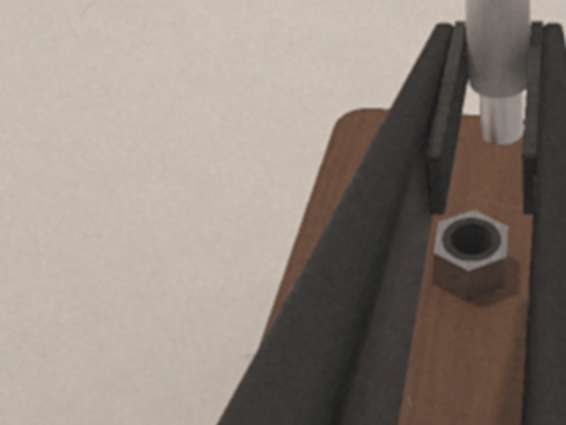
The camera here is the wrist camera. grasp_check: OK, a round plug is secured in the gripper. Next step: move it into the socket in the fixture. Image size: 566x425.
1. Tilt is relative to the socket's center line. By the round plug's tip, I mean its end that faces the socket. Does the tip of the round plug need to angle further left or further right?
Further left
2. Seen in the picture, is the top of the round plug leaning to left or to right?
left
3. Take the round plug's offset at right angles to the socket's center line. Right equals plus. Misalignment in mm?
5 mm
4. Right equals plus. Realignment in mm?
-5 mm
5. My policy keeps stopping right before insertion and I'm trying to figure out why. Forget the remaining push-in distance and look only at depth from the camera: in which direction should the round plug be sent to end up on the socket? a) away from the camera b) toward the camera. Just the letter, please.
a
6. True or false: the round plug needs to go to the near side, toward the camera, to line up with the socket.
False
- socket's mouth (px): (471, 239)
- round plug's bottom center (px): (502, 136)
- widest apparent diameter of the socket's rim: 43 px
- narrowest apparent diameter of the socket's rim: 31 px
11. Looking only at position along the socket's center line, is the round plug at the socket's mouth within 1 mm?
no
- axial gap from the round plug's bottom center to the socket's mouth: 29 mm
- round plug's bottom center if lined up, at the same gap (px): (480, 131)
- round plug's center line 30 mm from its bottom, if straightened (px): (514, 11)
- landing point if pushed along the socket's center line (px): (492, 243)
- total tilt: 6°
